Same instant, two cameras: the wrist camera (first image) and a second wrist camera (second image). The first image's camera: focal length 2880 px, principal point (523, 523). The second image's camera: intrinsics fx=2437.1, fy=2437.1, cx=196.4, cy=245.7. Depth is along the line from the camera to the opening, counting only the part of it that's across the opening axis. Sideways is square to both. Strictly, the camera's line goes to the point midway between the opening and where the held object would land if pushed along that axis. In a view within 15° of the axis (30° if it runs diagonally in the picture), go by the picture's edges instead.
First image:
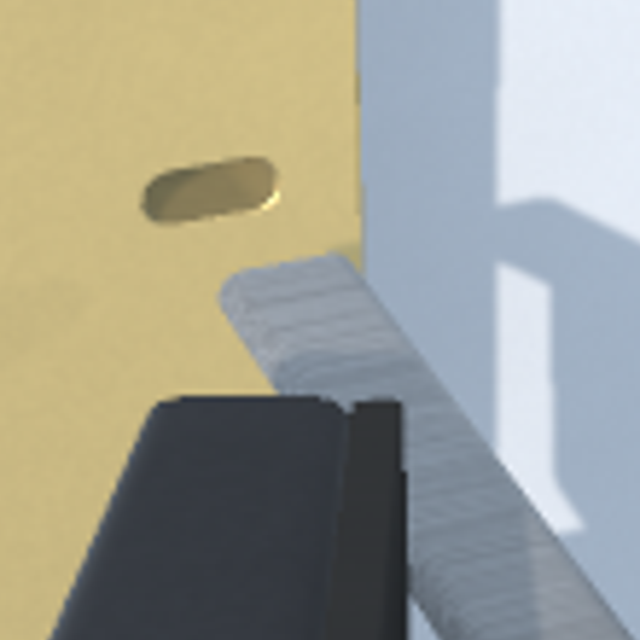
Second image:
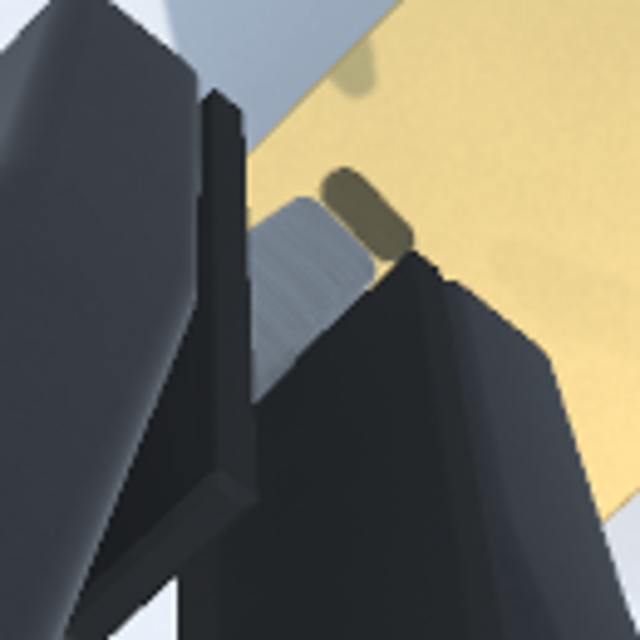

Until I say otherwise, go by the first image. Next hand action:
It's lined up and straight, so slide it straight in.

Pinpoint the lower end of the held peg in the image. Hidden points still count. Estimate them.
(283, 281)

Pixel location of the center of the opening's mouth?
(211, 192)

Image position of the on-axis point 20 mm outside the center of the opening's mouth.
(329, 344)

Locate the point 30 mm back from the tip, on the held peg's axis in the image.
(487, 570)

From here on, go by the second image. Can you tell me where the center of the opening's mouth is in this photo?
(366, 215)

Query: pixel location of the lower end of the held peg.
(330, 242)

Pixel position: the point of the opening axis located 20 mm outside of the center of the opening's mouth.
(309, 260)

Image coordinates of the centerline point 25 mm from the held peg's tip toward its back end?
(257, 304)

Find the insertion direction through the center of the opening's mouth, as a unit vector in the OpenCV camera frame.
[0.26, -0.16, 0.95]

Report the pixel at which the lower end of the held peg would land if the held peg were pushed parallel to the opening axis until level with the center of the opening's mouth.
(365, 215)

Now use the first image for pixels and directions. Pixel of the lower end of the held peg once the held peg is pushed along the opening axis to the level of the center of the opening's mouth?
(212, 190)
